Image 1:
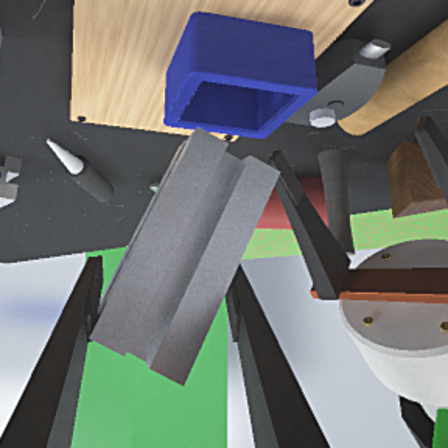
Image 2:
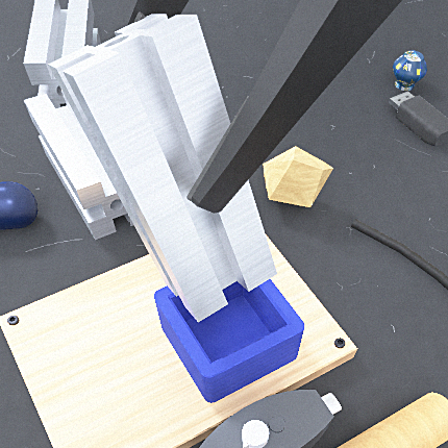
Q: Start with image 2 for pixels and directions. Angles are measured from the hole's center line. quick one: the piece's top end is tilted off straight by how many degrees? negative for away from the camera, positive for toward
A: -17°
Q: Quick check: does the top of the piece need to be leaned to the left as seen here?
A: No.
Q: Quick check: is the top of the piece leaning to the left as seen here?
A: Yes.
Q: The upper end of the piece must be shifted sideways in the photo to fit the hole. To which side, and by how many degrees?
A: Right, 18°
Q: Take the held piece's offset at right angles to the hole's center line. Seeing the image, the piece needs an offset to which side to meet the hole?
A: The right
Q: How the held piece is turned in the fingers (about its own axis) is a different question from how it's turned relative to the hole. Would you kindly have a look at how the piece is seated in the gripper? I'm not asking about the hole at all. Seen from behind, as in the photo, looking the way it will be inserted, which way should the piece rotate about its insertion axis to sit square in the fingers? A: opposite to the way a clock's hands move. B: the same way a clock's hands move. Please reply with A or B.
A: A
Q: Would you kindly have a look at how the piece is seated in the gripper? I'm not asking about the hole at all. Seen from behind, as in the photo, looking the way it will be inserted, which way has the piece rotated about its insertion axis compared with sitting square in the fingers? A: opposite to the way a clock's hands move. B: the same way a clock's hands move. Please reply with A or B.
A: B
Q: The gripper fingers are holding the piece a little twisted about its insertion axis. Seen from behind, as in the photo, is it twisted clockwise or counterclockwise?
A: Clockwise
